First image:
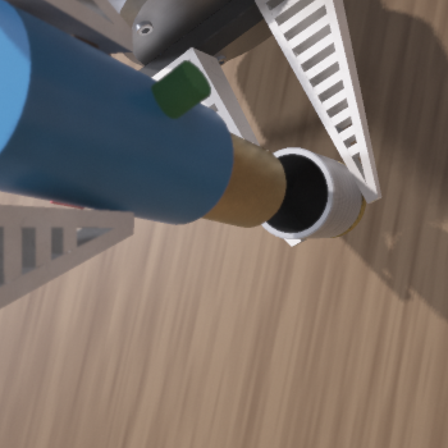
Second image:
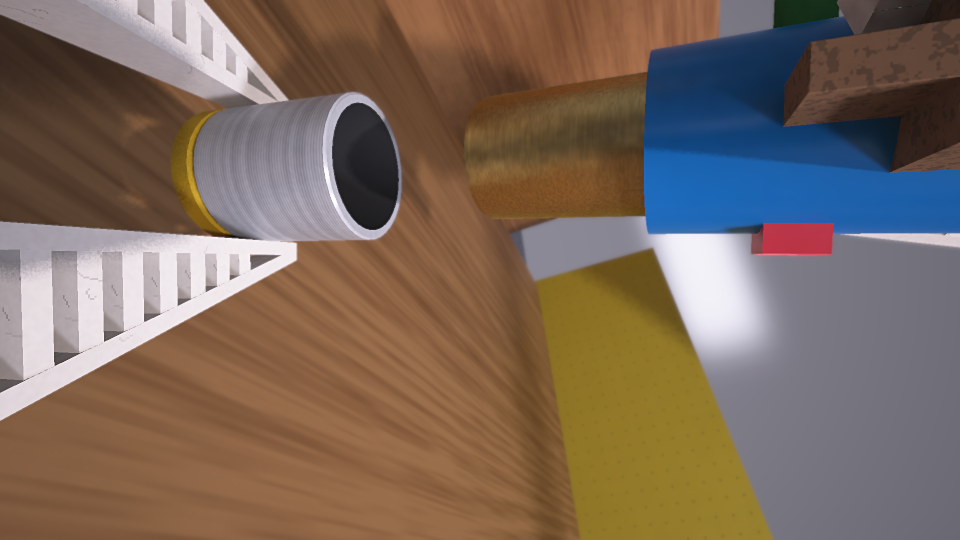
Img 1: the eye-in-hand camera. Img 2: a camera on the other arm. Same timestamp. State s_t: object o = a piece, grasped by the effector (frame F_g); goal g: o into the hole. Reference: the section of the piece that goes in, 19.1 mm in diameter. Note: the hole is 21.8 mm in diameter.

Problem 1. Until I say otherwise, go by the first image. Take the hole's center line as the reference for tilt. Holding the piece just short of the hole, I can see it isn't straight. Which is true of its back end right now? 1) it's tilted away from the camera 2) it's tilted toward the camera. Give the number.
1
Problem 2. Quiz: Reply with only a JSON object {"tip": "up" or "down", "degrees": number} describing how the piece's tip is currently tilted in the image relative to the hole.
{"tip": "down", "degrees": 6}
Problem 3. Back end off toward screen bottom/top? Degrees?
Toward screen top, 6°
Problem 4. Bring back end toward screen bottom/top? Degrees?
Toward screen bottom, 6°
